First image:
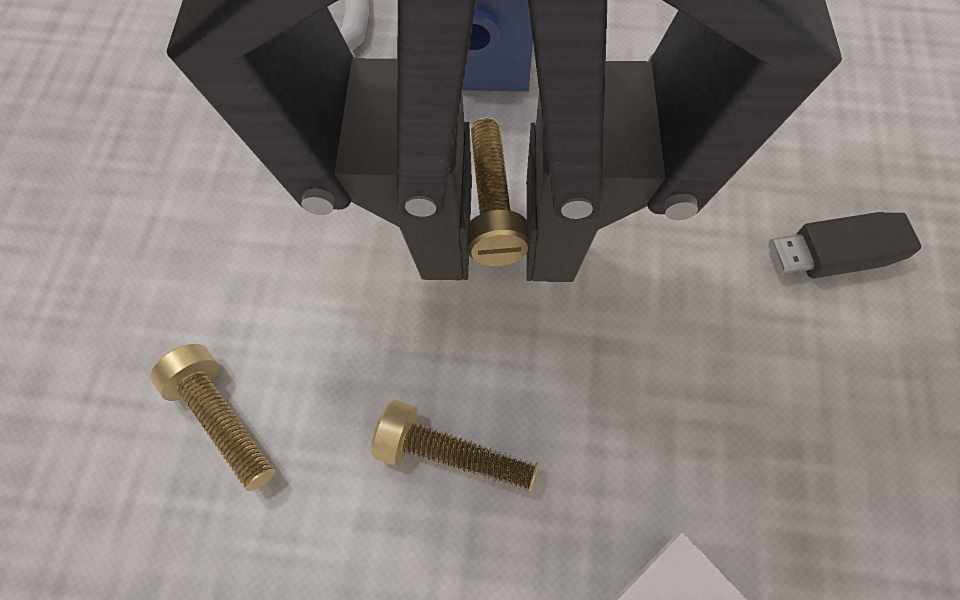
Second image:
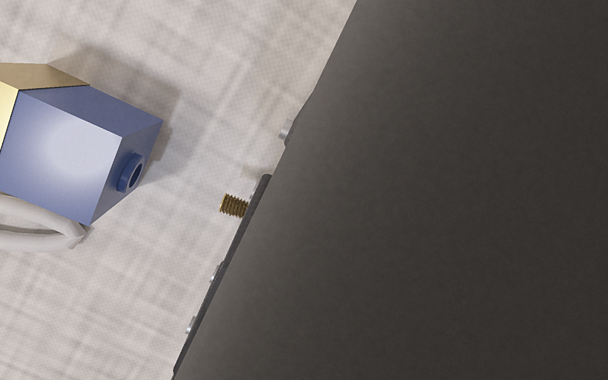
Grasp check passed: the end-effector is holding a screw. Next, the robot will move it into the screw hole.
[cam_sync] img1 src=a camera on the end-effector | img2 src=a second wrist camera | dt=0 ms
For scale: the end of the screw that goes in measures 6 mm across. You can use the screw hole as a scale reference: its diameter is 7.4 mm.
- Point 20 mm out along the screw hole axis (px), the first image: x=470, y=111
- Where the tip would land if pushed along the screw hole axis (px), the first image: x=487, y=36
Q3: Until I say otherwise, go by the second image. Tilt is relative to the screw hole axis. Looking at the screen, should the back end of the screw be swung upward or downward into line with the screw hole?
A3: downward
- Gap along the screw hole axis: 24.2 mm
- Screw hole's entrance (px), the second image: x=135, y=175
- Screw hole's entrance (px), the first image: x=473, y=37
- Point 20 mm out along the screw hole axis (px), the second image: x=204, y=205
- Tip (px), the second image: x=222, y=202
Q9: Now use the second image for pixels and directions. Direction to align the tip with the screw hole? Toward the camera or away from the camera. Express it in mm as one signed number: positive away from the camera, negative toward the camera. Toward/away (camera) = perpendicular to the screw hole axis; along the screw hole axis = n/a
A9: 1.4
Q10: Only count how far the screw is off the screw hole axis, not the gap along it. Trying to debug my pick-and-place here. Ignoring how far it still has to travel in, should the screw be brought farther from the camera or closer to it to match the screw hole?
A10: Farther
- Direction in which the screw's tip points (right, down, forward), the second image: [-0.94, -0.34, -0.06]
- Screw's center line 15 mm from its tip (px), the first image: x=492, y=186
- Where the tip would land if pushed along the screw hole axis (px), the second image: x=139, y=165
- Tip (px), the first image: x=485, y=127
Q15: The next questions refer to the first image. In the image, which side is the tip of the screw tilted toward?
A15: Left
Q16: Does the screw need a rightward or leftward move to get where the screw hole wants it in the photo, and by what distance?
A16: Leftward, 3.1 mm
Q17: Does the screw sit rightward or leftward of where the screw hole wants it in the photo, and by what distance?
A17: Rightward, 3.1 mm
